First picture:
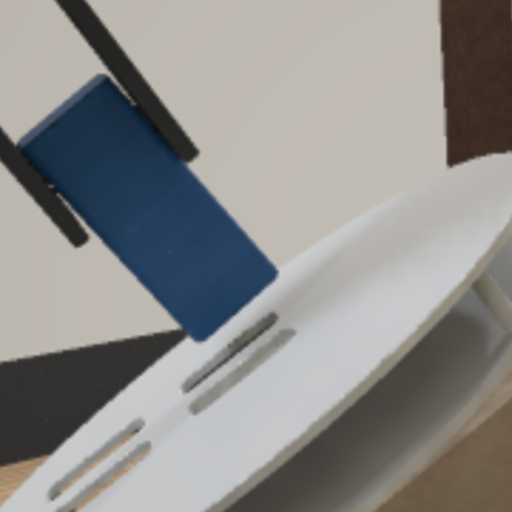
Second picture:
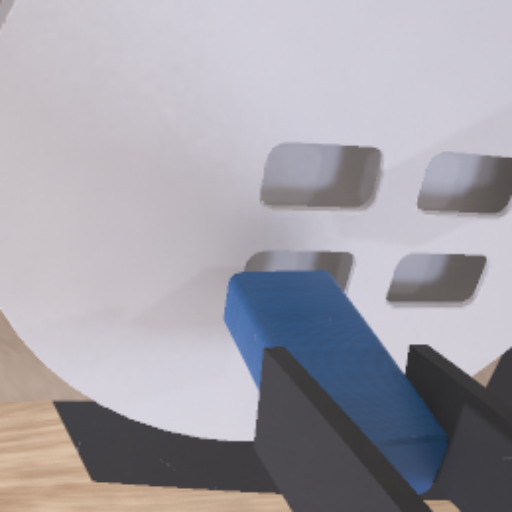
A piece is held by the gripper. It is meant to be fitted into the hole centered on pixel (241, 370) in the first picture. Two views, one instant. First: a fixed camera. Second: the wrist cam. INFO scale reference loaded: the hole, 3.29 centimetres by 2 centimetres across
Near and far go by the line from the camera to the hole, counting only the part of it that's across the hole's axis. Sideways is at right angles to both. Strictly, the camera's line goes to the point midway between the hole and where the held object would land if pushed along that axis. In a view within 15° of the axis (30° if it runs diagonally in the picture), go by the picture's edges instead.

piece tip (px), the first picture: [235, 304]
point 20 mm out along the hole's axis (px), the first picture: [192, 310]
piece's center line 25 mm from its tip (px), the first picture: [175, 237]
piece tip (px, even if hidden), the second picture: [276, 296]
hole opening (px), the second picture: [324, 179]
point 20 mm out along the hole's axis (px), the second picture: [349, 222]
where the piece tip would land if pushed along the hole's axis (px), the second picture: [268, 275]
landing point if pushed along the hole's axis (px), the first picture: [257, 331]
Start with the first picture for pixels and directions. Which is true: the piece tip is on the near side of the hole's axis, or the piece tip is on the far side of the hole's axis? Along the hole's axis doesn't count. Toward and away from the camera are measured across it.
far side
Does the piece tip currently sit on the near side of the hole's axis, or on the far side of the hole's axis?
far side
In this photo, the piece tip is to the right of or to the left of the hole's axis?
right
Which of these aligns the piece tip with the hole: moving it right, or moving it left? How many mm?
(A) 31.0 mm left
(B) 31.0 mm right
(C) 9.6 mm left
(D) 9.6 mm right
C
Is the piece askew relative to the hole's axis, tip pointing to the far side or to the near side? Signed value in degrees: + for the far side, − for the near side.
8
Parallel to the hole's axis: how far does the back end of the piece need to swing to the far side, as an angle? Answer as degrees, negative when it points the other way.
8
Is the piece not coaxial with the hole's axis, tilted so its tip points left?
no
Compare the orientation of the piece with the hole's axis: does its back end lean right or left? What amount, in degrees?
3° left
